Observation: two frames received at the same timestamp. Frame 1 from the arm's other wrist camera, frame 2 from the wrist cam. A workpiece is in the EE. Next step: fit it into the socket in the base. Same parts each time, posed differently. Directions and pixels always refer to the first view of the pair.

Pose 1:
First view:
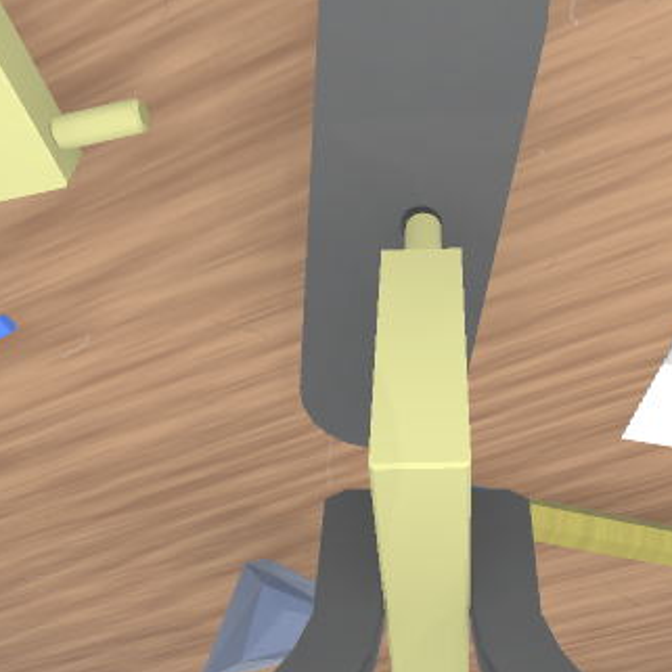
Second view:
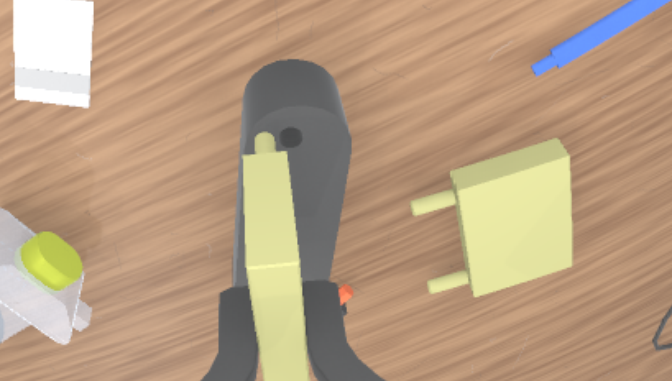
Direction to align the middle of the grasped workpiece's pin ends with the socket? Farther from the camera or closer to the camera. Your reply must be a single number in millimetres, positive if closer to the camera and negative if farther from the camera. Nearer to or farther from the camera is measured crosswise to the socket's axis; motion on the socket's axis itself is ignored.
0.1
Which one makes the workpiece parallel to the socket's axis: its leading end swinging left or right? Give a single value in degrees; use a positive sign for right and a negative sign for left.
0
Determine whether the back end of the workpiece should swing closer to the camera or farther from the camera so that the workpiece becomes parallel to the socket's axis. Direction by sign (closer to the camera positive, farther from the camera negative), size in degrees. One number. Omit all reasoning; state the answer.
0
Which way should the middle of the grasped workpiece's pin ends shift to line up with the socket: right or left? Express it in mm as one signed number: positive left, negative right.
3.2
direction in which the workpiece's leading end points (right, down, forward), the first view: [0.00, -0.72, 0.69]

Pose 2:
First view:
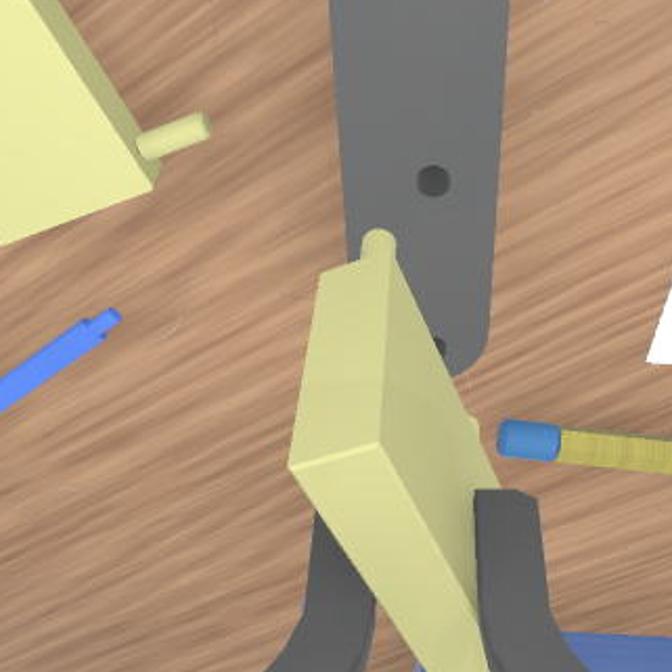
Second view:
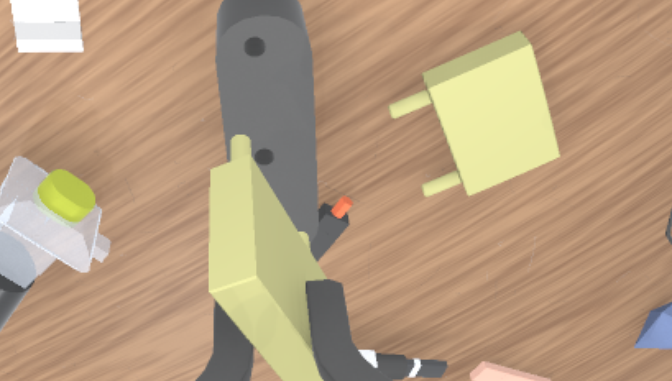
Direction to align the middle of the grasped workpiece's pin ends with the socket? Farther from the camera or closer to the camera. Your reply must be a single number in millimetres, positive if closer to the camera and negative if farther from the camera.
-7.8
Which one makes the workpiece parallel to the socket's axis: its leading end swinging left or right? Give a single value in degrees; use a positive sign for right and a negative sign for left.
0
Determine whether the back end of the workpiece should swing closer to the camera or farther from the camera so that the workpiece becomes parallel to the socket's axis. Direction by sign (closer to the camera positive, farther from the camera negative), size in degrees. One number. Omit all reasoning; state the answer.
-3
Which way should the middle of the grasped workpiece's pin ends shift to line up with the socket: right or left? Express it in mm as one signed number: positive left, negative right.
-1.3
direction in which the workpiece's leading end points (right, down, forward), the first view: [0.00, -0.68, 0.74]

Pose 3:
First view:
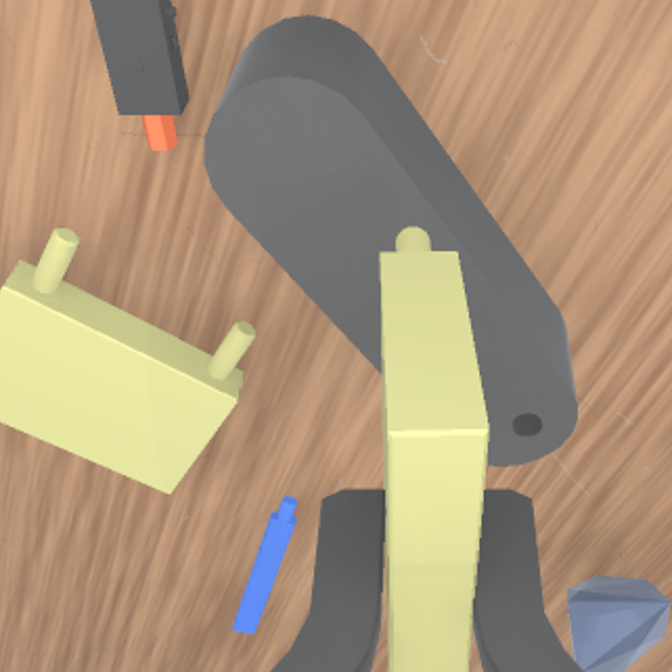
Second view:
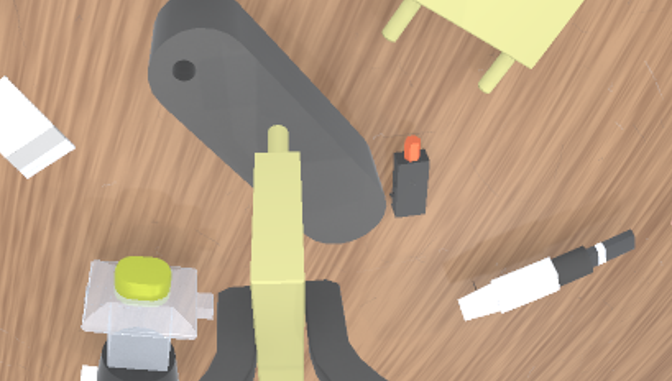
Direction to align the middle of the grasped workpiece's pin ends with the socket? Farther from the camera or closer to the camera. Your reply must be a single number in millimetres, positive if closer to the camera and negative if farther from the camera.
-13.3
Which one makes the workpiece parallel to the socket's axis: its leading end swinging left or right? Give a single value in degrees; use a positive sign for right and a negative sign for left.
5
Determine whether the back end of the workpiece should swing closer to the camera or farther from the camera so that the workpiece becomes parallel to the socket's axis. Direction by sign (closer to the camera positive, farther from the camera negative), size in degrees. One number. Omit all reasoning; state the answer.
-4
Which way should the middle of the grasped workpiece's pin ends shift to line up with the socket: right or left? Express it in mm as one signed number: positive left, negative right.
-10.3
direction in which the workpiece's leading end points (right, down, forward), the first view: [-0.06, -0.65, 0.76]

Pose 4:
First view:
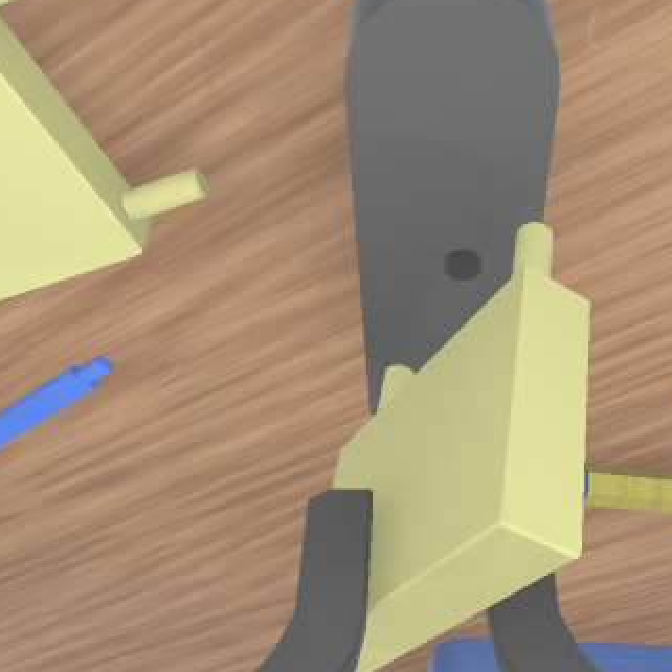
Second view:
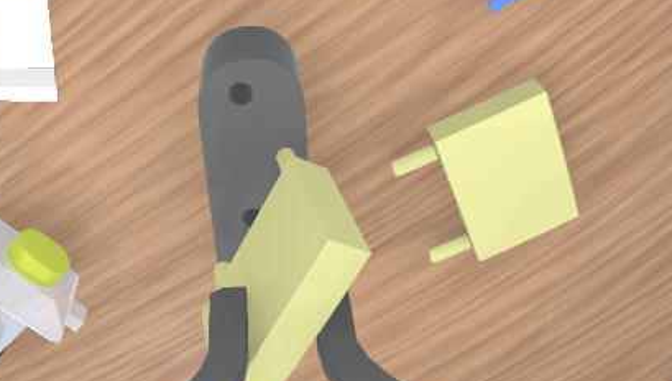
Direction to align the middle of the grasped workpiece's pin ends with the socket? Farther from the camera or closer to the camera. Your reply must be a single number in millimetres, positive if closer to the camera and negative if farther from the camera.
-13.5
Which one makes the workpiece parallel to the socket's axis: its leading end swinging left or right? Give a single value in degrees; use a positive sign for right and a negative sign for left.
-8
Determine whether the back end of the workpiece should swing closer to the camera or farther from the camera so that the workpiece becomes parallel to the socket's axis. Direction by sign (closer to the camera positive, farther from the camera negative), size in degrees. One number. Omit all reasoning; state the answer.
1
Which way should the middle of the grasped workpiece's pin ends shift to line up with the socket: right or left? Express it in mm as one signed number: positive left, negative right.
0.5
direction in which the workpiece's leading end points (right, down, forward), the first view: [0.13, -0.80, 0.58]

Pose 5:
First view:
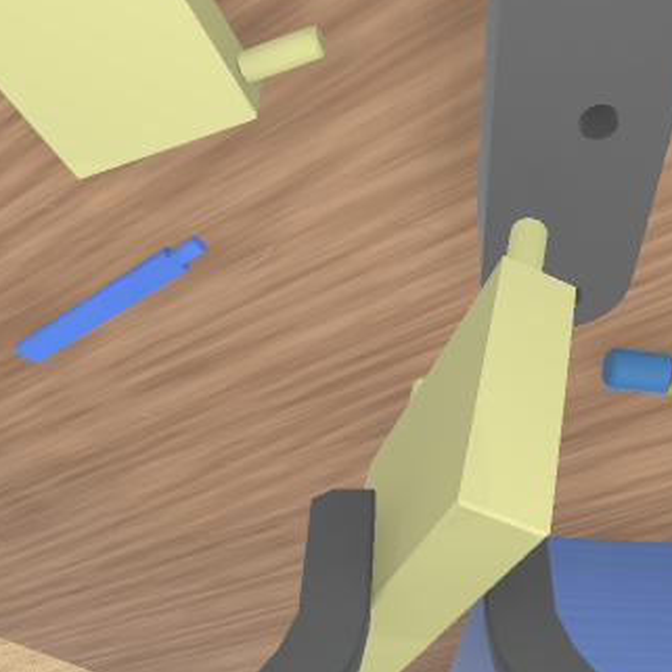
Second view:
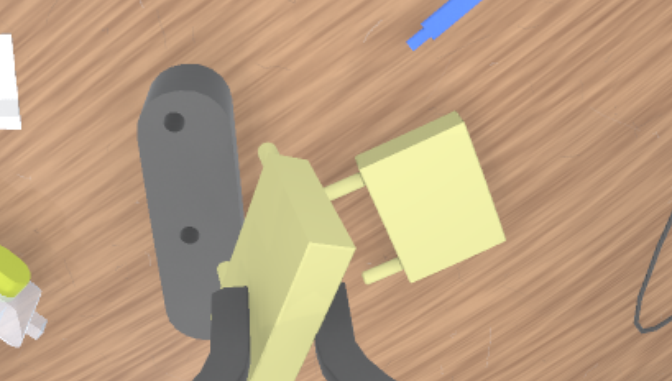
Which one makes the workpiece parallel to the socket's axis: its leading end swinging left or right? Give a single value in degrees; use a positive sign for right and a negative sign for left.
-9
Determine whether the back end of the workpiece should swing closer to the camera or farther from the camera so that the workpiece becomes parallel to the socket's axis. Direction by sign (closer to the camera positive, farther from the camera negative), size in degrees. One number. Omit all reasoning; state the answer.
-6
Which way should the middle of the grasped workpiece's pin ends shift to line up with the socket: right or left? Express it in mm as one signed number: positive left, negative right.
-17.4
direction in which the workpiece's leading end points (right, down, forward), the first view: [0.17, -0.78, 0.61]
